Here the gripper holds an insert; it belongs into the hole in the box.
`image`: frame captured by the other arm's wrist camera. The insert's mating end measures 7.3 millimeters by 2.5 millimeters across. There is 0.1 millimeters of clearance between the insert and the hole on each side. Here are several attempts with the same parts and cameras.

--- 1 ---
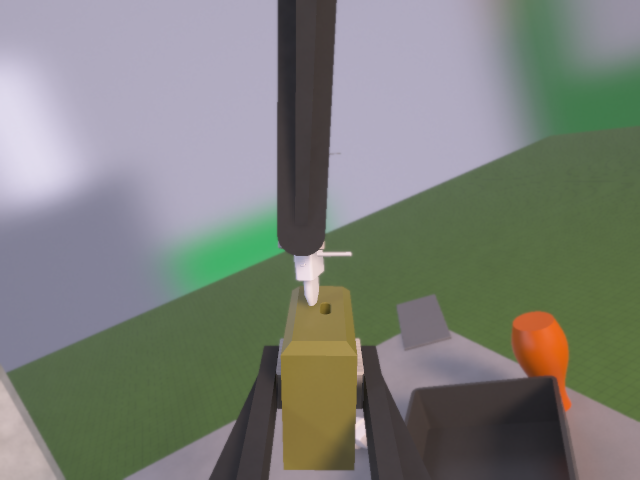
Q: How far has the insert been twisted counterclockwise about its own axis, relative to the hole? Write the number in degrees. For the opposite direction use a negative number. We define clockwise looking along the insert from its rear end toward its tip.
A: -17
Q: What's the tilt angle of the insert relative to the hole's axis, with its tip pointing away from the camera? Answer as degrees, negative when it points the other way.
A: -6
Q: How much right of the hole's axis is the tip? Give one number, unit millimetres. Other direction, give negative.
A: -3
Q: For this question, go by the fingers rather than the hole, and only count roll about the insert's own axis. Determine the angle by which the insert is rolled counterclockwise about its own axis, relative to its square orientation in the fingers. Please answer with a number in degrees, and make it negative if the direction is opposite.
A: -18
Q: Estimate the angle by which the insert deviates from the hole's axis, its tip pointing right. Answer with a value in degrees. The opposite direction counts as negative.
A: 4
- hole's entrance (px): (325, 308)

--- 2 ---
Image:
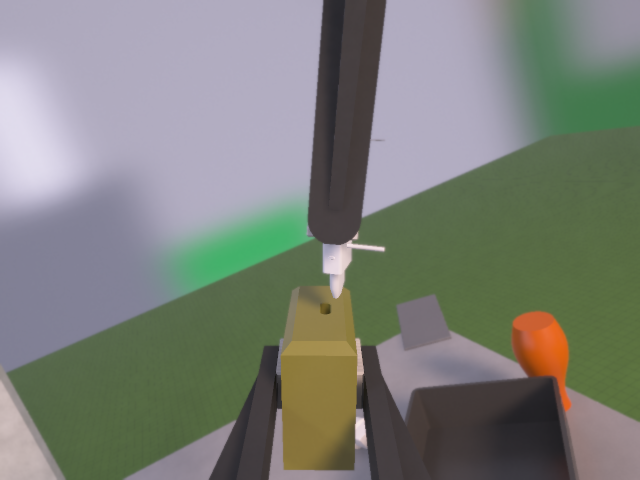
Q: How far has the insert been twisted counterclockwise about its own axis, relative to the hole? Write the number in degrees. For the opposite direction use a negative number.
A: -17
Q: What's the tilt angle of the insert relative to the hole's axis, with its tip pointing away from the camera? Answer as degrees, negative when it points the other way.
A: 3
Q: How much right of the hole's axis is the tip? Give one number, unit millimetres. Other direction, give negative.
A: 3
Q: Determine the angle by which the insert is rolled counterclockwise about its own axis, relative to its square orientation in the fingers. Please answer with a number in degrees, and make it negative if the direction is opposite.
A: -17
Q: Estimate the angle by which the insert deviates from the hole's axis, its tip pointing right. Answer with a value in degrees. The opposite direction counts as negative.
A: 0
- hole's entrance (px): (325, 308)

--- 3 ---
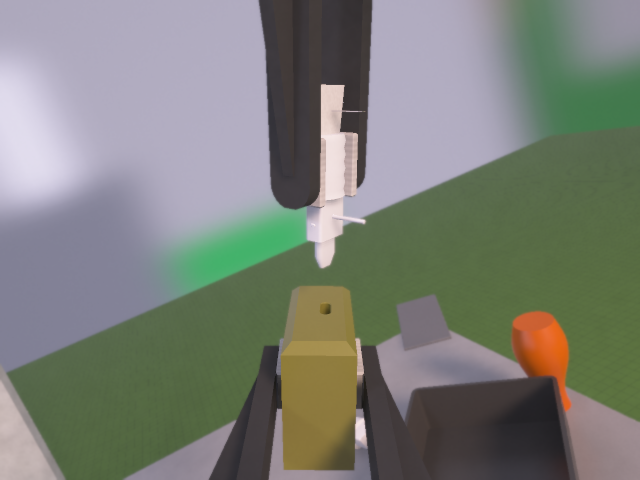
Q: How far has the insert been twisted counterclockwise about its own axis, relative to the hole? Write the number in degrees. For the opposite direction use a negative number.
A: -34
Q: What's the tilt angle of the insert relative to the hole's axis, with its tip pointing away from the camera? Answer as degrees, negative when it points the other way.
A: 1
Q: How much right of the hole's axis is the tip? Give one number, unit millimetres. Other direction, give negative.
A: 0
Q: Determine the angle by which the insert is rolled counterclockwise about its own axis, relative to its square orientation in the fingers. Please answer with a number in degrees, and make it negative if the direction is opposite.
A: 0
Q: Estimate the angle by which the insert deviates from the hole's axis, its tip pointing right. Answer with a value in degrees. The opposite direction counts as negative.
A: 0
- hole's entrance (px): (325, 308)

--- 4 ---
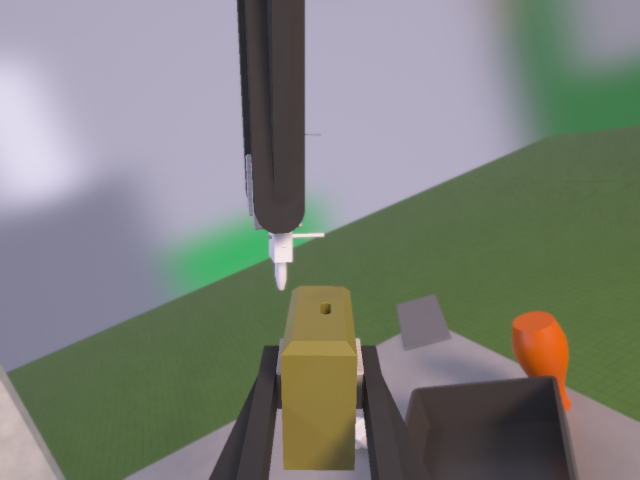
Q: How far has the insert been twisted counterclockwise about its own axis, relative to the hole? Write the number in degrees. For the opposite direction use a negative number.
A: 14
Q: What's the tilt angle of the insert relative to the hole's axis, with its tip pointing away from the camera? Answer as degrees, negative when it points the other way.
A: -6
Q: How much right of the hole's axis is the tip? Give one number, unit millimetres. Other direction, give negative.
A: -12
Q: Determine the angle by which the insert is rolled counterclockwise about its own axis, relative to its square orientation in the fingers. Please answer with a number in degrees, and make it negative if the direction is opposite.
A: 0
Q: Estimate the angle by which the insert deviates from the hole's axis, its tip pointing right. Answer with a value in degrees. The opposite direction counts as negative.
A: 0
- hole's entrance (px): (325, 308)

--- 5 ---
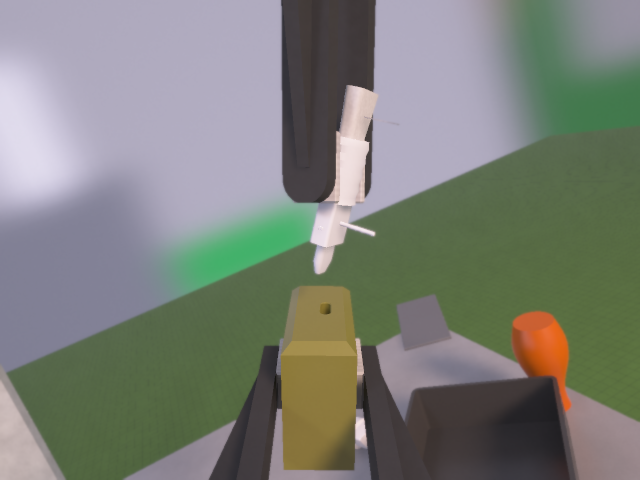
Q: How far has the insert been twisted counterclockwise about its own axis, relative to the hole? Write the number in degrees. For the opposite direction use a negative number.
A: -28
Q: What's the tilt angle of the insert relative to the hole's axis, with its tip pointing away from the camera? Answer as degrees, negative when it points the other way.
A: -3
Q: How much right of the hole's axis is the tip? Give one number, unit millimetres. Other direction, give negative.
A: -2
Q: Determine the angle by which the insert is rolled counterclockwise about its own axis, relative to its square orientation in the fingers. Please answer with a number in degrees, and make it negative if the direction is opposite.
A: 2
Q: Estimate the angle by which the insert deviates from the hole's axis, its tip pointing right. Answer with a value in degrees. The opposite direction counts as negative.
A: -13
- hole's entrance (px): (325, 308)

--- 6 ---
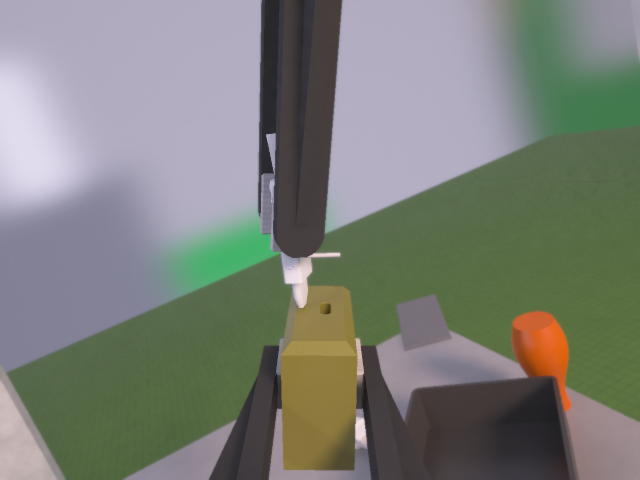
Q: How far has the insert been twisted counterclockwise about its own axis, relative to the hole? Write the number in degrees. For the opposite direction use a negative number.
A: -14
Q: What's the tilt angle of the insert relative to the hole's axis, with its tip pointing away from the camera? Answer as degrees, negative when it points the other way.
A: -3
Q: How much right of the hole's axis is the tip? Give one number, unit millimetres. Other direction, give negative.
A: -6
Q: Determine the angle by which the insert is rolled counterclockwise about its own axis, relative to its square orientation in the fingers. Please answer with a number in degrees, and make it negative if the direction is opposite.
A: -31
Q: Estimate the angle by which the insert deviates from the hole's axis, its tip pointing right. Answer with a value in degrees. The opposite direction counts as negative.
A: 6
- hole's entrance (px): (325, 308)

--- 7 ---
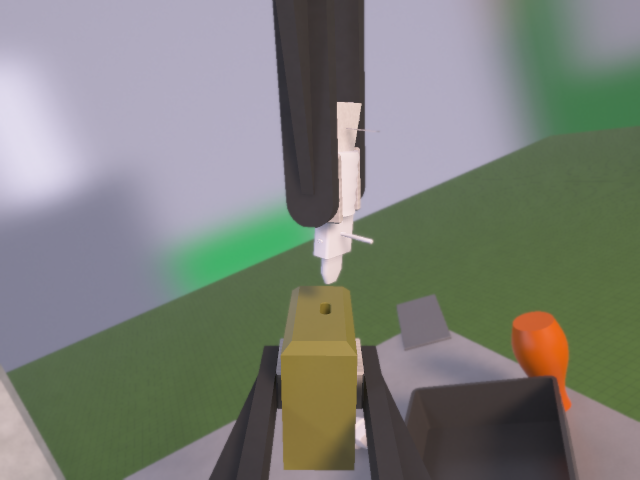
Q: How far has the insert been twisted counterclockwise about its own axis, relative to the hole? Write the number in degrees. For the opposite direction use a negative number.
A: -38
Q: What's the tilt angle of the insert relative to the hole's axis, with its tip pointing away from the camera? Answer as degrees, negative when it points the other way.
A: 0
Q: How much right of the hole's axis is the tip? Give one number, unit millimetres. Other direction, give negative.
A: 1
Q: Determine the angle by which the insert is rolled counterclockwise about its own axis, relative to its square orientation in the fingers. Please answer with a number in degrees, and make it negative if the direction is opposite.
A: -17
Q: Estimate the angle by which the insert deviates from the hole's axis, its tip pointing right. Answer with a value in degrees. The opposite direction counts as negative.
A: -3
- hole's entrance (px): (325, 308)

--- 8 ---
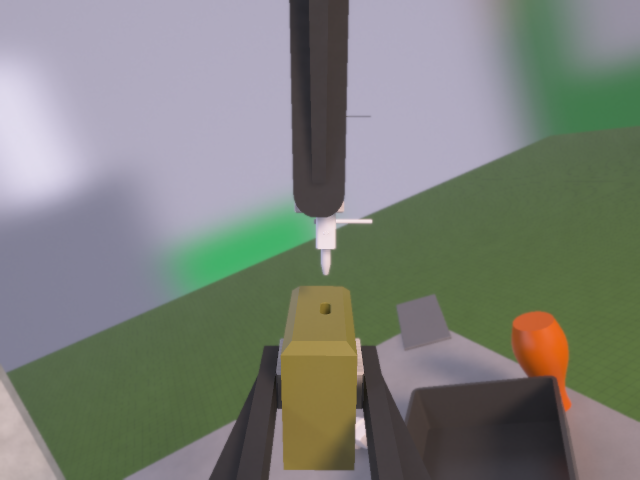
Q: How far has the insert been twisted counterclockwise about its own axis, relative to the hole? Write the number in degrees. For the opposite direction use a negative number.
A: 0
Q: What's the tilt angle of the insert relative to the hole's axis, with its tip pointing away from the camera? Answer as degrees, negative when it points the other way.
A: 0
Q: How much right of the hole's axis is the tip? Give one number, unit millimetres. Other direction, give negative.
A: 0
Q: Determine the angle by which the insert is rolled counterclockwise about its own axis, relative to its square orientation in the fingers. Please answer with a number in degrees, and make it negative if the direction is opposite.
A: 0
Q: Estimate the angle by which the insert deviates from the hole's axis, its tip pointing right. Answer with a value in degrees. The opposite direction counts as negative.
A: 0
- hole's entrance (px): (325, 308)
